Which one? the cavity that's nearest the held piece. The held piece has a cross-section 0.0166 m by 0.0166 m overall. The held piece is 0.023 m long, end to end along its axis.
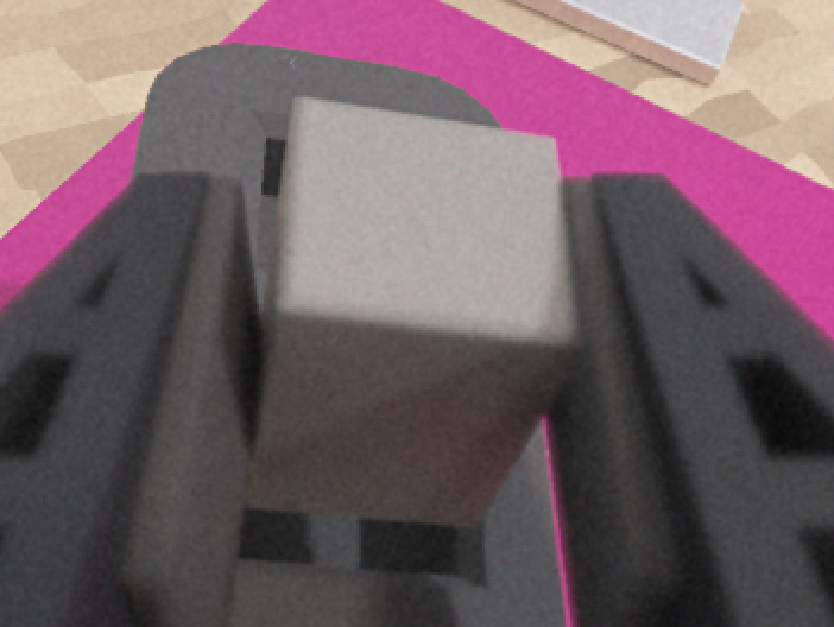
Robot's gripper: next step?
It's lined up and straight, so guide it straight in.
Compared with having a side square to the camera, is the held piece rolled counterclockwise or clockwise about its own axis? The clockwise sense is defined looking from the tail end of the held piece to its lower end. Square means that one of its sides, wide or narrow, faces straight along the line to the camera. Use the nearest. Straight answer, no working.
Counterclockwise
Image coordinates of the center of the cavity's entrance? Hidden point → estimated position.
(350, 456)
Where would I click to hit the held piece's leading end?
(362, 423)
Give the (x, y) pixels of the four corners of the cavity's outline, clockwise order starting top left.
(246, 354), (453, 378), (464, 567), (228, 548)
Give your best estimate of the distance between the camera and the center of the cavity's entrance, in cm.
7.9 cm
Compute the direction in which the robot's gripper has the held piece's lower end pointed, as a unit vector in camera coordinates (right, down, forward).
[-0.20, 0.55, 0.81]
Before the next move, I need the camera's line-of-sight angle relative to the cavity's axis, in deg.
33
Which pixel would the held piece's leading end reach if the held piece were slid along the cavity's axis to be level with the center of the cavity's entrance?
(350, 460)
